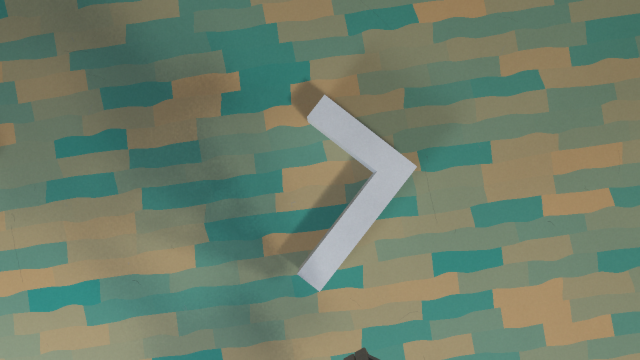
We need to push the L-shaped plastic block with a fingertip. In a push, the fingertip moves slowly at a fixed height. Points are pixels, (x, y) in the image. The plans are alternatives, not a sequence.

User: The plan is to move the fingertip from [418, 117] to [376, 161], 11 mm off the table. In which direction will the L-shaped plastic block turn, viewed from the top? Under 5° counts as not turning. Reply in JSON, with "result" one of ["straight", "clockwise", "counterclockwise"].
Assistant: {"result": "straight"}

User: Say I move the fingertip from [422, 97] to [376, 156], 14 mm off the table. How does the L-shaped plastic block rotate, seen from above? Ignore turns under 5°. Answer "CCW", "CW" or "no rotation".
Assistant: no rotation

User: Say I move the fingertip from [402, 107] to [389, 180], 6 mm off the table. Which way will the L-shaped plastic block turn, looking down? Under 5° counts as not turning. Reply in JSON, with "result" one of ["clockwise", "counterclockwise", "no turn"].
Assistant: {"result": "clockwise"}

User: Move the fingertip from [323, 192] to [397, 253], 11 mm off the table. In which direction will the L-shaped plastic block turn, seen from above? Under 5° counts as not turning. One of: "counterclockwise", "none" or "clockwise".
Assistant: counterclockwise

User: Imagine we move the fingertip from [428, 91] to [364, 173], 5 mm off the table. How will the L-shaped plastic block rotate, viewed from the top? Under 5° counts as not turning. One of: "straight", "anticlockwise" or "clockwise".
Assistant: straight
